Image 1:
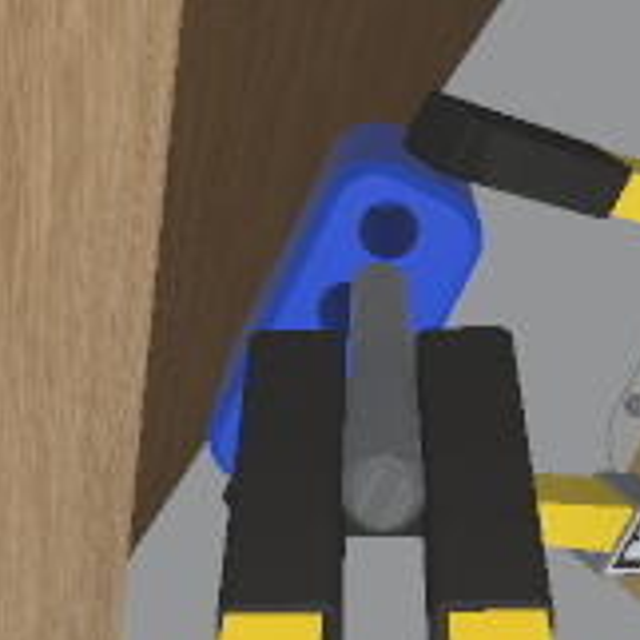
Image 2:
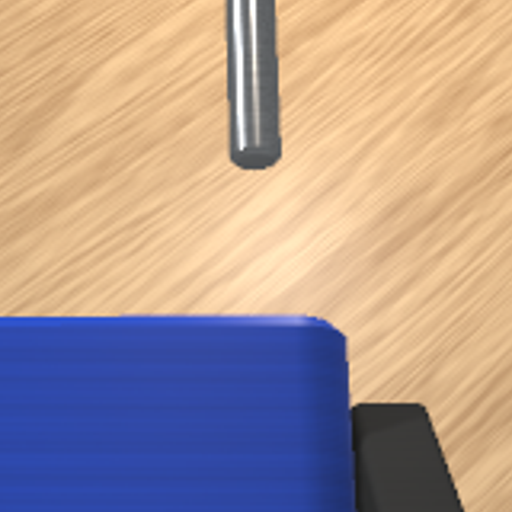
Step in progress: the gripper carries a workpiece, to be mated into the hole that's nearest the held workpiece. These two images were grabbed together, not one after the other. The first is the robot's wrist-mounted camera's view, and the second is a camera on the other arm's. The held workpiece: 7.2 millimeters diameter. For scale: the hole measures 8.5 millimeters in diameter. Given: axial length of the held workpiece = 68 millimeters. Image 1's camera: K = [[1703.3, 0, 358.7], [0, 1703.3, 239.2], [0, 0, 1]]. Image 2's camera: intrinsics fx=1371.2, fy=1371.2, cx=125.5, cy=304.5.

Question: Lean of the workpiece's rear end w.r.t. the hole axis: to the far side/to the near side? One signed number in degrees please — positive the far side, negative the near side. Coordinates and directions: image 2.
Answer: 0

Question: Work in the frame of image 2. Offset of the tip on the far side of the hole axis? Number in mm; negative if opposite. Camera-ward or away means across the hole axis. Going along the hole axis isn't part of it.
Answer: 0.5
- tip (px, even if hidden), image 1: (379, 287)
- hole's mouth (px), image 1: (388, 230)
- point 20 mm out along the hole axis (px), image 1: (389, 266)
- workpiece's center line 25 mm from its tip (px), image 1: (380, 347)
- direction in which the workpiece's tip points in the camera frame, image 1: [0.01, -0.24, 0.97]
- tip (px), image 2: (255, 162)
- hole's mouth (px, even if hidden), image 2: (274, 342)
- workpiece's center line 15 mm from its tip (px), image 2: (252, 65)
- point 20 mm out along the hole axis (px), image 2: (268, 202)
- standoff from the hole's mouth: 26.3 mm
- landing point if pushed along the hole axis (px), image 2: (261, 343)
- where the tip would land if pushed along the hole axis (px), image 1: (379, 237)

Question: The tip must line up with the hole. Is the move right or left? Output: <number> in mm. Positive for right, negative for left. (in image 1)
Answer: 1.3

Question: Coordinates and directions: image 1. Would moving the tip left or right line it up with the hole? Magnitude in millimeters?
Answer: right, 1.3 mm
